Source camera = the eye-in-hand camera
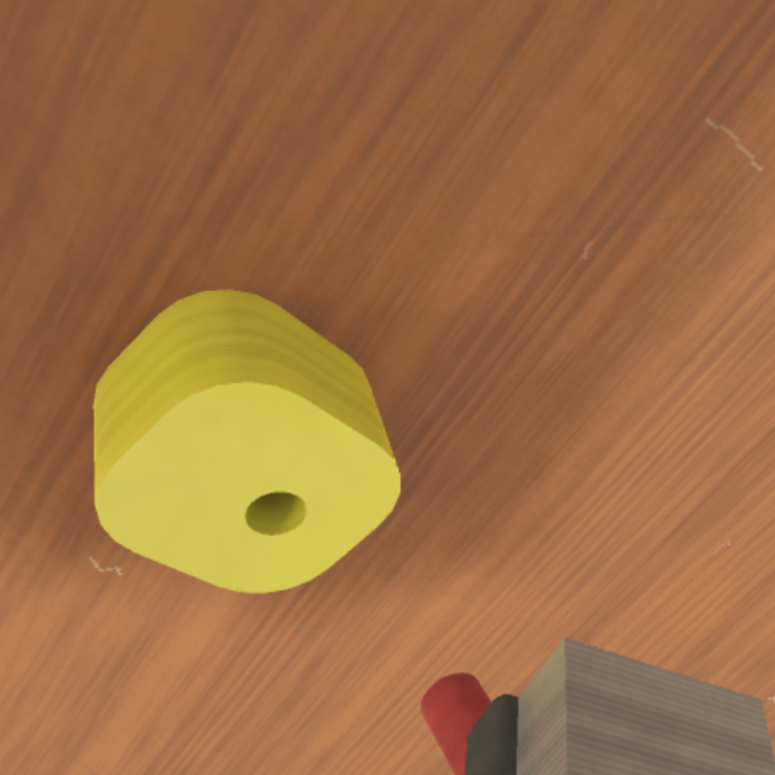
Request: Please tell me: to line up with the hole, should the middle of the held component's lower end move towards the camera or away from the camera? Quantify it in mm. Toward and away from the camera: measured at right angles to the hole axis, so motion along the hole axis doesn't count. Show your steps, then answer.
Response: Tip at (449, 695), hole at (276, 513)
Gap along the axis ≈ 24.8 mm
Pushed straight in, it lands at (390, 509)
Its miss has a component of 24.1 px away from the camera
Scale that way ≈ 6.43 px/mm
Offset = 24.1 / 6.43 = 3.7 mm
=> towards, 3.7 mm
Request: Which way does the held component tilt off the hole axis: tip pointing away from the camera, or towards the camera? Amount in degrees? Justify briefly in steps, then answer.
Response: If it were straight, the held component would be seen about 59° from end-on
It's seen about 49° from end-on
Its tail end leans 59 - 49 = 10° towards the camera, so its tip points away from the camera
=> away, 10 degrees
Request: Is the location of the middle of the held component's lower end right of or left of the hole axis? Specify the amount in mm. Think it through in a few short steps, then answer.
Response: Tip at (449, 695), hole at (276, 513)
Gap along the axis ≈ 24.8 mm
Pushed straight in, it lands at (390, 509)
Its miss has a component of 110.9 px right
Scale that way ≈ 9.44 px/mm
Offset = 110.9 / 9.44 = 11.7 mm
=> right, 11.7 mm
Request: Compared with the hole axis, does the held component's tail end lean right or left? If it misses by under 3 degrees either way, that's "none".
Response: right
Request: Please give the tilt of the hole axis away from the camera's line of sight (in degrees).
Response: 45 degrees
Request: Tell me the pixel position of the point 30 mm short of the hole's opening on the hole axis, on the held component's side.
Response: (326, 763)
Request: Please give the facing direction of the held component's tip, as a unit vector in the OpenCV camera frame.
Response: [-0.45, -0.50, 0.74]
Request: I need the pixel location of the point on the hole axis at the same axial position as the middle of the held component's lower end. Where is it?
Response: (316, 711)
